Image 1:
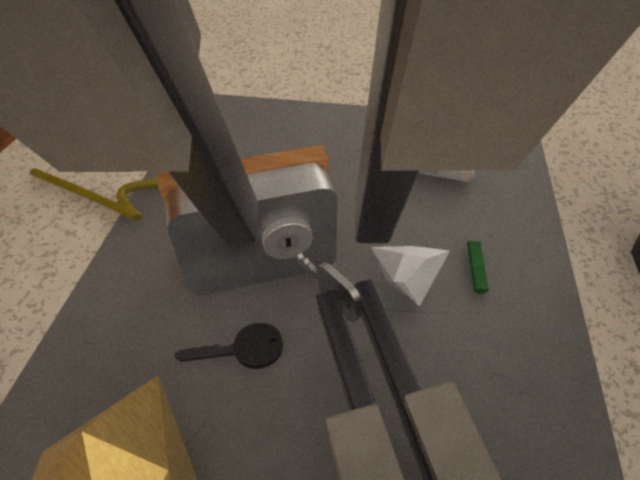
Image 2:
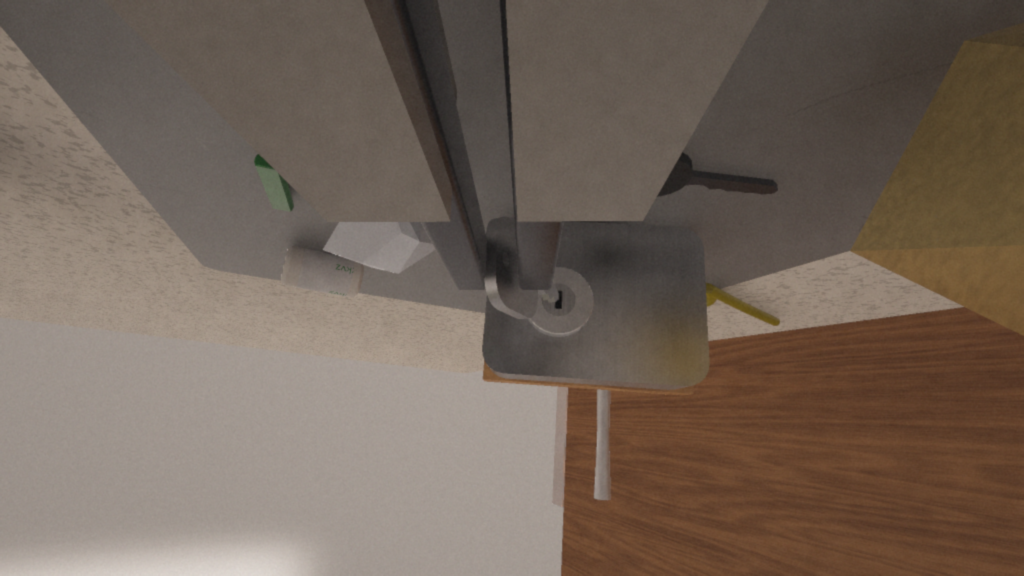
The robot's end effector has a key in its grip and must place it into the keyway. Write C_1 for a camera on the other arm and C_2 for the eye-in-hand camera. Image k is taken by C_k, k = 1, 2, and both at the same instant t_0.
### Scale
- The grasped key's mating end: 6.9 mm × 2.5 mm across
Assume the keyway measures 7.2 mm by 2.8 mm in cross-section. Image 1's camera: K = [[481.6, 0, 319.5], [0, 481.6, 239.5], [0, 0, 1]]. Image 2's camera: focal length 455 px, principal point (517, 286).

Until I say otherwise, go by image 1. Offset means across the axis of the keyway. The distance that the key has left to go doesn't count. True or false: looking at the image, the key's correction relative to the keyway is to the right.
False
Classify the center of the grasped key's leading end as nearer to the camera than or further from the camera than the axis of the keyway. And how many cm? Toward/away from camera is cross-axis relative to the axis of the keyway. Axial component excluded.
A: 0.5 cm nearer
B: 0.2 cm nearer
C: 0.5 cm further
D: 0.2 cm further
B
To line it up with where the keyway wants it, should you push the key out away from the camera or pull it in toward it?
Push out
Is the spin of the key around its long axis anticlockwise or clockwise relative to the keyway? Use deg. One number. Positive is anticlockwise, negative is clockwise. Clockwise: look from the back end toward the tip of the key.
3.7
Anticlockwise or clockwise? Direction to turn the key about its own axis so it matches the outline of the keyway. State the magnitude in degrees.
clockwise, 3.7°
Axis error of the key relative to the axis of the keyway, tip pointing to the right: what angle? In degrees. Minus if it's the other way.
-25.4
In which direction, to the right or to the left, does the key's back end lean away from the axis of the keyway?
right
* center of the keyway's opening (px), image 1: (288, 242)
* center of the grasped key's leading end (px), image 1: (296, 254)
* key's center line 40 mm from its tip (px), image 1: (350, 303)
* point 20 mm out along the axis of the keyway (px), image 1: (297, 271)
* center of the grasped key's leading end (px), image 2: (555, 296)
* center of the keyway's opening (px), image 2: (558, 299)
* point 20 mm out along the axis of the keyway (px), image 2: (562, 284)
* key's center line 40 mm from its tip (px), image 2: (500, 260)
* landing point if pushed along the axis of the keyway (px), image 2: (553, 304)
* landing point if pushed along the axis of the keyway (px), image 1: (291, 239)
